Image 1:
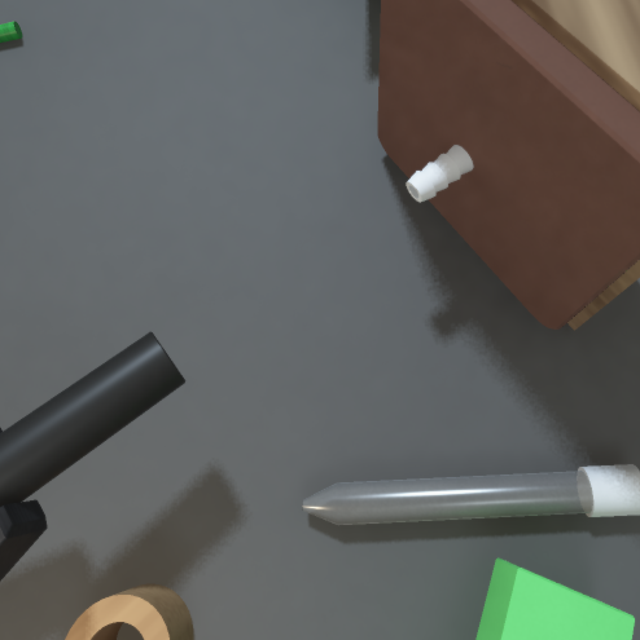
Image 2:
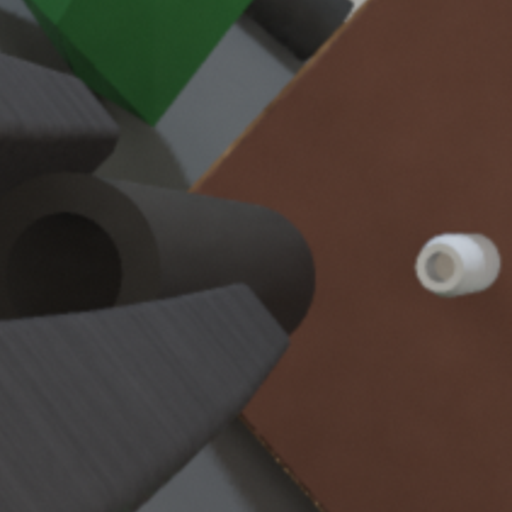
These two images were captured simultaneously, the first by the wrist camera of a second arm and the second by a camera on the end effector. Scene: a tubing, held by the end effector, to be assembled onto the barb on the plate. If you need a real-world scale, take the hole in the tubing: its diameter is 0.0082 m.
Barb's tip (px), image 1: (413, 192)
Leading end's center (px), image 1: (168, 356)
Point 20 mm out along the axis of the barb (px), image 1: (349, 237)
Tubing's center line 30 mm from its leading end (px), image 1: (37, 448)
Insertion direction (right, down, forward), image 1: [0.80, -0.55, 0.25]
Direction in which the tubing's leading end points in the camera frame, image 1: [0.77, -0.53, 0.37]
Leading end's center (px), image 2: (243, 278)
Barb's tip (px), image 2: (439, 267)
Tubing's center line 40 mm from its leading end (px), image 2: (99, 275)
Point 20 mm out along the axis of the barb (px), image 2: (394, 273)
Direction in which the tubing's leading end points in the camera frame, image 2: [0.23, 0.08, 0.97]
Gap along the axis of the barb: 68 mm
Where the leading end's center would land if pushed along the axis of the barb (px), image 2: (440, 254)
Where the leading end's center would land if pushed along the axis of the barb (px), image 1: (411, 186)
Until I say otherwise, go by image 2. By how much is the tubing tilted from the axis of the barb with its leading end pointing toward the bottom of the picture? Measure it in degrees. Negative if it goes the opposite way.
2.0
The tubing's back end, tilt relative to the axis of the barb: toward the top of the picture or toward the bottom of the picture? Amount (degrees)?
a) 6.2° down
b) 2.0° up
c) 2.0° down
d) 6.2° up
b
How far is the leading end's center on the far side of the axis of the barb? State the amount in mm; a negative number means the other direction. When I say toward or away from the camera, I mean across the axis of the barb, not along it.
0
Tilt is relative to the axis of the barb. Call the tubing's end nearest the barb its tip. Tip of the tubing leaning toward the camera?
No
